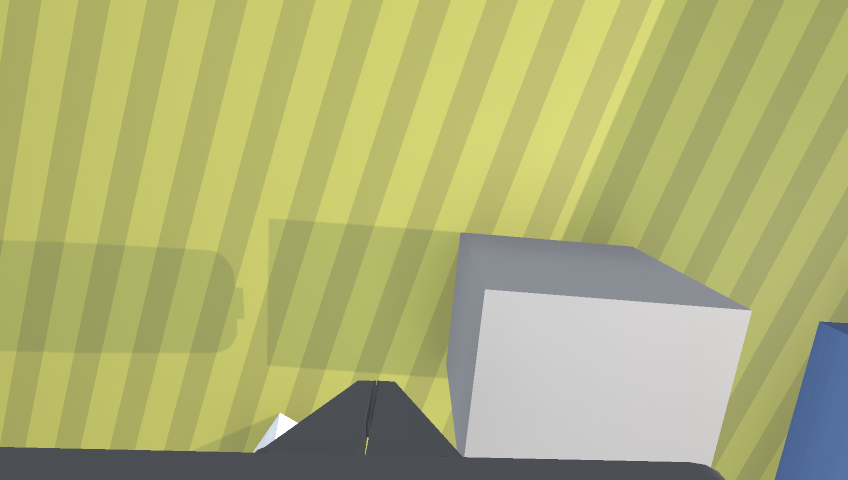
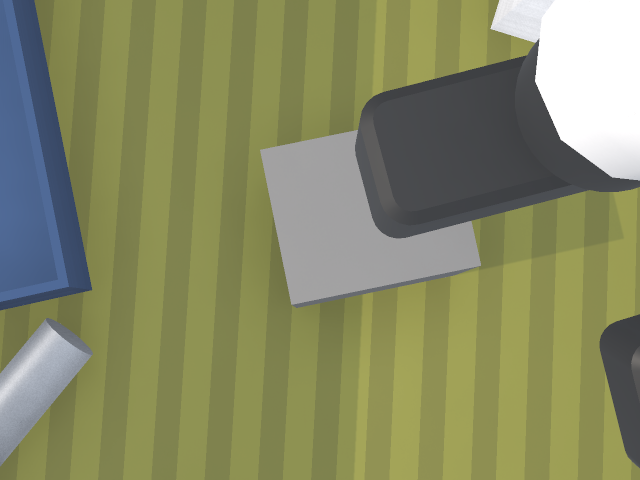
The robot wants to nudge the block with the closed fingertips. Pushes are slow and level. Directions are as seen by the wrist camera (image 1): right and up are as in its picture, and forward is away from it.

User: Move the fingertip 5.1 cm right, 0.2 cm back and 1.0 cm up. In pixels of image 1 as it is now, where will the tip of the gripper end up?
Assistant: (541, 356)

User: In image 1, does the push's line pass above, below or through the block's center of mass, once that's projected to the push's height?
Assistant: Above it

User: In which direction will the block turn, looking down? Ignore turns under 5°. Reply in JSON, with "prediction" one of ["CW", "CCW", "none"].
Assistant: {"prediction": "CW"}
